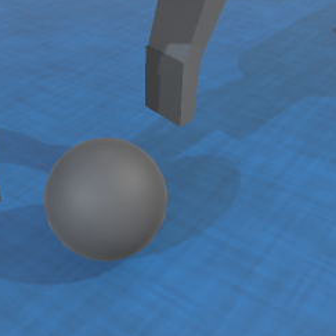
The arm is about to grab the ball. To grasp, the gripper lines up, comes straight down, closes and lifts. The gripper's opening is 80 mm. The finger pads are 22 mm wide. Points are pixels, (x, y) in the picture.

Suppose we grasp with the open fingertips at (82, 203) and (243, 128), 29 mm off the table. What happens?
A finger hits the ball on the way in.
